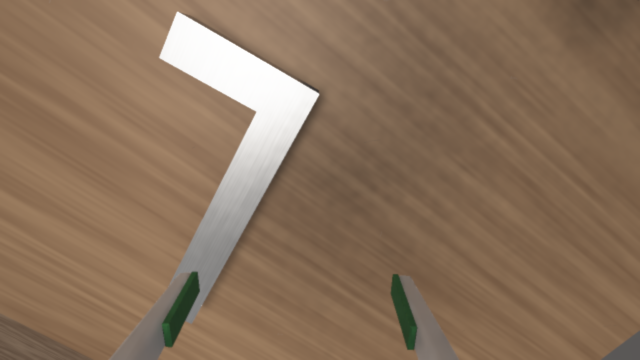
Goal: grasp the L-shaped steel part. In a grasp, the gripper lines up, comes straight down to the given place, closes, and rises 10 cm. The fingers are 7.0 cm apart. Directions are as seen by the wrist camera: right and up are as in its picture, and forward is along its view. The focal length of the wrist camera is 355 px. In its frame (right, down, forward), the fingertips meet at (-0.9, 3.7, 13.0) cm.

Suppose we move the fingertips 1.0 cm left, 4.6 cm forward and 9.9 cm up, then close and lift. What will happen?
A finger hits the L-shaped steel part on the way in.
